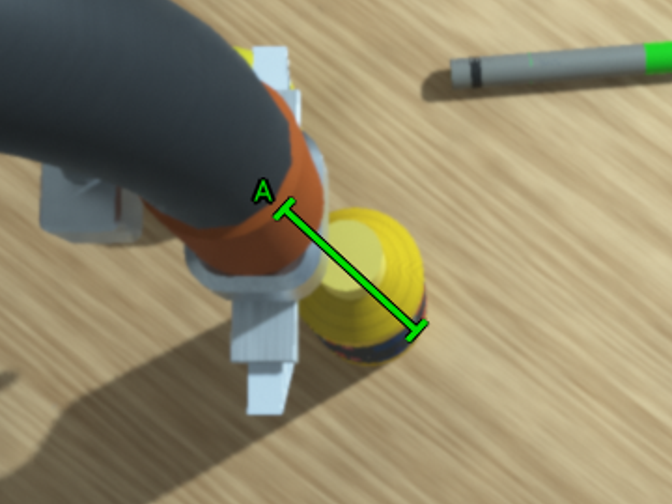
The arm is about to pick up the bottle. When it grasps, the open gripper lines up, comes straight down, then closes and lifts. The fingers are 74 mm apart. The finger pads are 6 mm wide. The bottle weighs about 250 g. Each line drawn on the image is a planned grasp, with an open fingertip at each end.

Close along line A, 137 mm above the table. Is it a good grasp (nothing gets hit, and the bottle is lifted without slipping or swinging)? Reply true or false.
true
